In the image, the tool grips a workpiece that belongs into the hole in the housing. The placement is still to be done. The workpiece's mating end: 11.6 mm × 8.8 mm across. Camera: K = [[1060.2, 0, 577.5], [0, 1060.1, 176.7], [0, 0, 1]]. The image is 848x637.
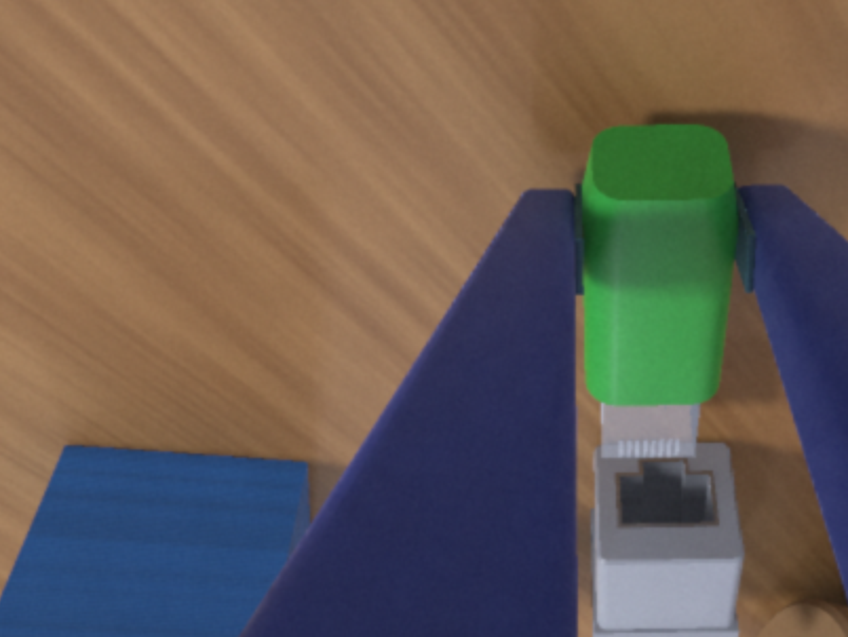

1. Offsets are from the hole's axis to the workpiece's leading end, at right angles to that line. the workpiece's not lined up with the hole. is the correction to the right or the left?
to the right
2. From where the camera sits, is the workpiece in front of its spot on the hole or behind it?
behind
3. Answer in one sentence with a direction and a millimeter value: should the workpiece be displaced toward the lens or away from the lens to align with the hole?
It should be displaced 1 mm toward the lens.
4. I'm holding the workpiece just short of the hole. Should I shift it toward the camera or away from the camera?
I should shift it toward the camera.
